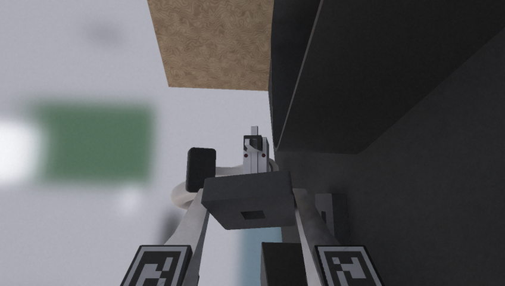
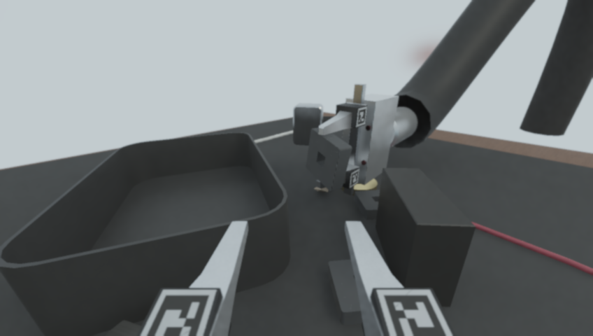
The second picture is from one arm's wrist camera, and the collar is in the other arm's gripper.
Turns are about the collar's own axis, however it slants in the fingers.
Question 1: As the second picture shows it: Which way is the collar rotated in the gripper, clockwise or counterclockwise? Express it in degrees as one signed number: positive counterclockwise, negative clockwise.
-10.6
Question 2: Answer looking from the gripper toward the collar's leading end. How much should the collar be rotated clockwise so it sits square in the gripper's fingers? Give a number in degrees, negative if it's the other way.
10.6
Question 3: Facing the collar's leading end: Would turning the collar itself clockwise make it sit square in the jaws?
no
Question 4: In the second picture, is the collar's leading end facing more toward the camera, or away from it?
toward
